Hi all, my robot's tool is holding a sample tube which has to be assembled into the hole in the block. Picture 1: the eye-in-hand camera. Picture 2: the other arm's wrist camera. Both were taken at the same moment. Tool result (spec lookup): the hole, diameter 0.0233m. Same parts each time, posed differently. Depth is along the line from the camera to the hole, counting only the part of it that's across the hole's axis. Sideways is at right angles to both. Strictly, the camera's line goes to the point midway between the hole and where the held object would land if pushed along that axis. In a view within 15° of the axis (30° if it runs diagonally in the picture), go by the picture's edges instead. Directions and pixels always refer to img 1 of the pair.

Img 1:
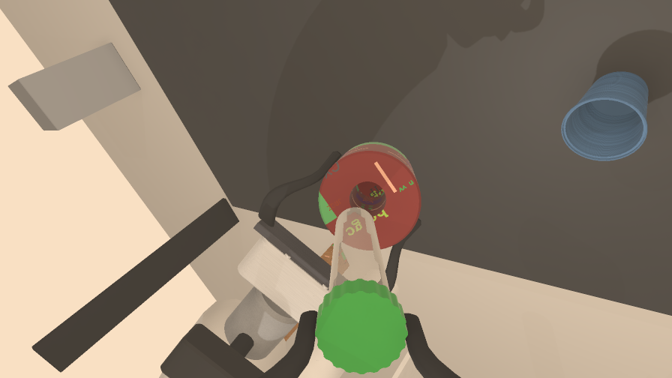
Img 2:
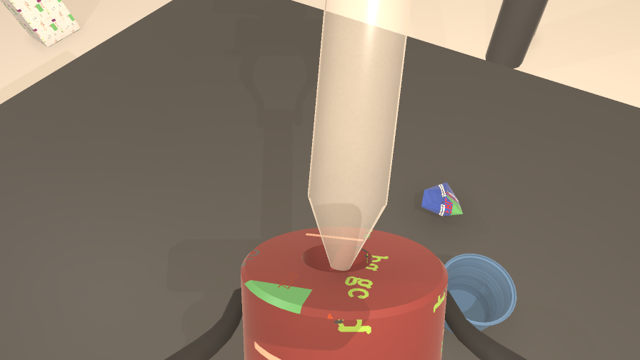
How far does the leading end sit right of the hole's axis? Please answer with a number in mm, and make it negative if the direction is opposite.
-4.8
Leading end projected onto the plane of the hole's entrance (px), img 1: (355, 215)
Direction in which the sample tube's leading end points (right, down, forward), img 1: [0.03, -0.21, 0.98]

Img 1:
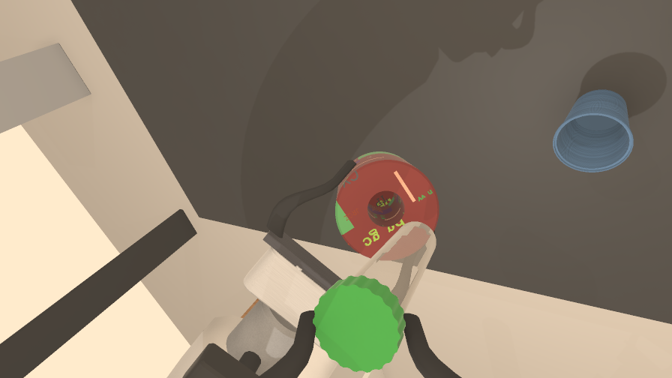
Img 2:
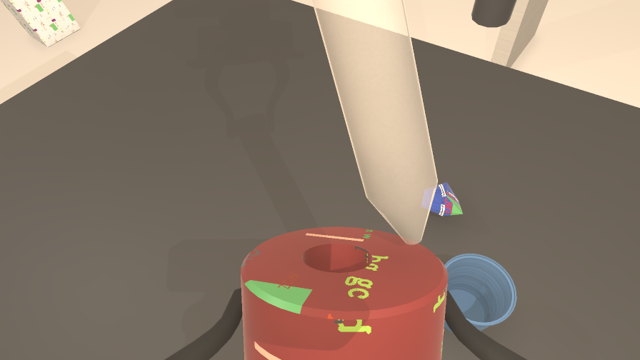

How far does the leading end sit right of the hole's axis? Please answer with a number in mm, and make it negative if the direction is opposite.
12.1
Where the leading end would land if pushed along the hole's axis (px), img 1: (420, 230)
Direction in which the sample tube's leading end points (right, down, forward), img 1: [0.37, -0.12, 0.92]
